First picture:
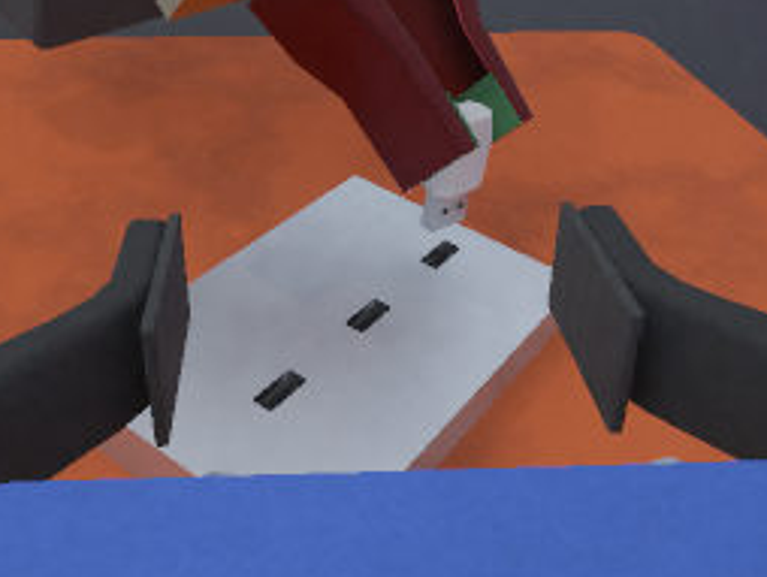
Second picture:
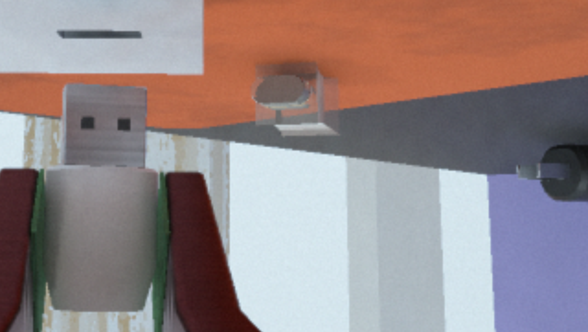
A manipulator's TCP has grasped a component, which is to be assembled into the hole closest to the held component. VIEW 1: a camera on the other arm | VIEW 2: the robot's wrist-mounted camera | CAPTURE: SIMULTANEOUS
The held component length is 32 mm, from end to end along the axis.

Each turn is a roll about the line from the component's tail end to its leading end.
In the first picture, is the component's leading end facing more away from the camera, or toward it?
away
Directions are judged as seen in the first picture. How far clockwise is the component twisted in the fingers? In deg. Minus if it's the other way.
8
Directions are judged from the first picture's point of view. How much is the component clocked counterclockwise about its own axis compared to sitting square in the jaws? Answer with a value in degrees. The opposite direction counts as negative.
-8
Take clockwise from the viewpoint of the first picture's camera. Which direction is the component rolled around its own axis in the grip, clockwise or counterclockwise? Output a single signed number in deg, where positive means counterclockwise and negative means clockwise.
-8
